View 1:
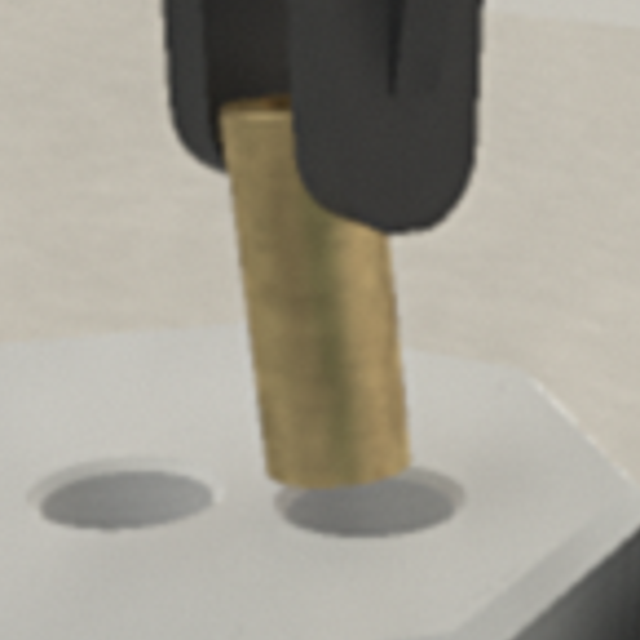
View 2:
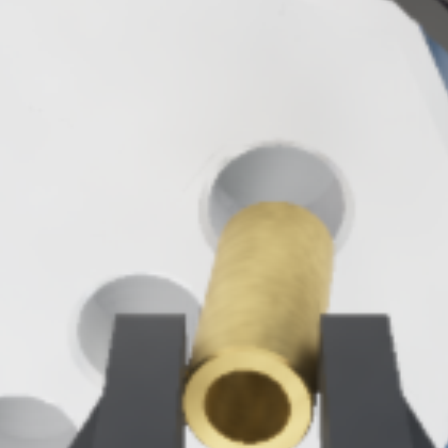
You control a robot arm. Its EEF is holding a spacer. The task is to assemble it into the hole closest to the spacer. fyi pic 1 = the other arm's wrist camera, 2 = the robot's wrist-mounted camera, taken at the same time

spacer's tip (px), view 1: [339, 465]
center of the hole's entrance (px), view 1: [370, 499]
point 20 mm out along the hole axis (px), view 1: [356, 194]
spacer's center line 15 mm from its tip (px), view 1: [312, 229]
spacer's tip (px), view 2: [276, 253]
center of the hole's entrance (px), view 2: [276, 211]
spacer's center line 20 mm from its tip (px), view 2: [250, 387]
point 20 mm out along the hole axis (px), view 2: [279, 338]
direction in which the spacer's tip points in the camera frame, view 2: [0.10, -0.47, 0.88]
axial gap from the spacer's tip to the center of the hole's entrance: 2.9 mm
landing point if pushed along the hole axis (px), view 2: [275, 236]
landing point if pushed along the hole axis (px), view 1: [341, 507]

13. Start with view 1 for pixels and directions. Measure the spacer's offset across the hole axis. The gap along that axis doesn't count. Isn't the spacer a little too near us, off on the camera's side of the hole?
Yes

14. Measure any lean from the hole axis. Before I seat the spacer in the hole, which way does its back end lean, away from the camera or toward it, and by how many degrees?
Away from the camera, by 4.6 degrees.

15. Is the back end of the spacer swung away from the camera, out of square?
Yes

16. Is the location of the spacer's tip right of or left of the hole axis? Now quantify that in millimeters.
left, 1.9 mm

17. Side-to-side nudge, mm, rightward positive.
1.9 mm

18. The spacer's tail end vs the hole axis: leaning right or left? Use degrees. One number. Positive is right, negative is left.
-3.2

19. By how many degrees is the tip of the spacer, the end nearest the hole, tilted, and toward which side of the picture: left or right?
3.2° to the right
